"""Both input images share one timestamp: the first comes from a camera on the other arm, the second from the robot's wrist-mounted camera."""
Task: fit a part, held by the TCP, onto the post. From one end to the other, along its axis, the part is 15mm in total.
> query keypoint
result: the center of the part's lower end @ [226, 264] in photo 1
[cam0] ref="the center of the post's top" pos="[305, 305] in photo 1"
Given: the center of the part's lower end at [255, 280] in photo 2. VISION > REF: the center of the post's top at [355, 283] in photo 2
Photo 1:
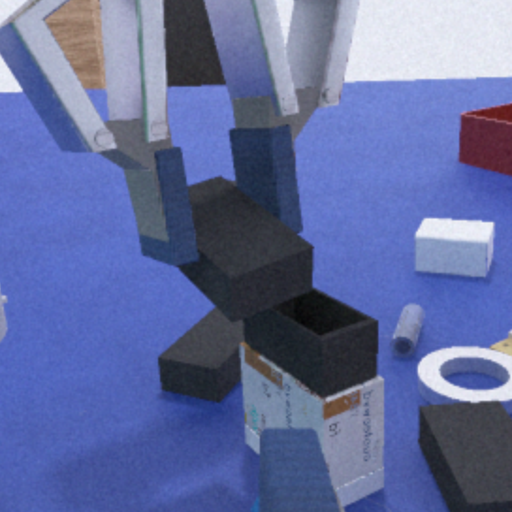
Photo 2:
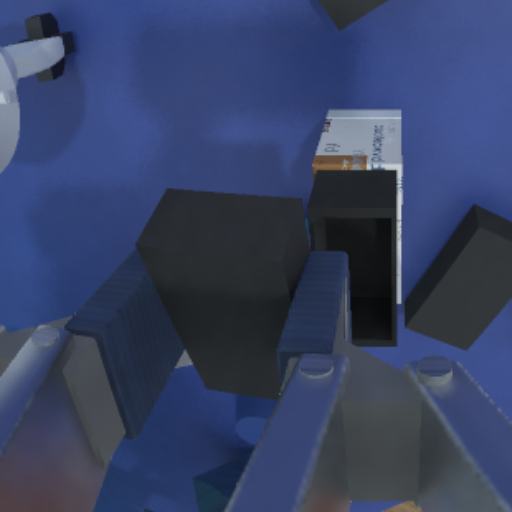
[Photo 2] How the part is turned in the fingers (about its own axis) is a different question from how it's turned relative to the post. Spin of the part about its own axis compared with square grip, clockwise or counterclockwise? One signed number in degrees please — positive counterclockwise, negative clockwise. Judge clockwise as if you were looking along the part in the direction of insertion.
0.5
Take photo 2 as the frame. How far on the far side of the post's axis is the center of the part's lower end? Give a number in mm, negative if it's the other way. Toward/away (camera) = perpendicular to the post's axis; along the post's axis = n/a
-7
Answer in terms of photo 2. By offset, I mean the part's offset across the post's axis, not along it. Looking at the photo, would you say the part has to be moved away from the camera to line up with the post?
Yes
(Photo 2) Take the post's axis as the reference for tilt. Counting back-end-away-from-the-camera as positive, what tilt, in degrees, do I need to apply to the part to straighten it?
-13.2 degrees
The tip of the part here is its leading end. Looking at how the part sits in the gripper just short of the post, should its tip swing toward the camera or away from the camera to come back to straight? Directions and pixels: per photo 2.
Its tip should swing 13.2° away from the camera.
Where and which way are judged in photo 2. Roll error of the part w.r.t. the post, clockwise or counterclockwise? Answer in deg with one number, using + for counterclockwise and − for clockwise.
0.0
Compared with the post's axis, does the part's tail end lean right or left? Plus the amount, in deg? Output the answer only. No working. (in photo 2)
Left, 1.7°
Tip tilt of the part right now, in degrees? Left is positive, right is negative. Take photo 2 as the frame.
-1.7°
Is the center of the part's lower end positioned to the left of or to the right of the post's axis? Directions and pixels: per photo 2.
Left
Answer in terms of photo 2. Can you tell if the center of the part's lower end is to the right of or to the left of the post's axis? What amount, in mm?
Left, 22 mm
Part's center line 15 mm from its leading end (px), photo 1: [225, 222]
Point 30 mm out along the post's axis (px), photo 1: [302, 211]
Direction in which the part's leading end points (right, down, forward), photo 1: [0.04, 0.82, 0.57]
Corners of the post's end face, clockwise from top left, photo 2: [306, 207], [396, 208], [396, 346], [320, 345]
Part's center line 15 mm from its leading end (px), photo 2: [236, 337]
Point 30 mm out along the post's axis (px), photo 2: [346, 375]
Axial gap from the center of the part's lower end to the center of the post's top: 15 mm
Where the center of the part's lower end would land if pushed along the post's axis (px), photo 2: [269, 241]
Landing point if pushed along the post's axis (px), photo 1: [230, 309]
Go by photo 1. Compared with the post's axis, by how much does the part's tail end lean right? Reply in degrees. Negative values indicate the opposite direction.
2.4
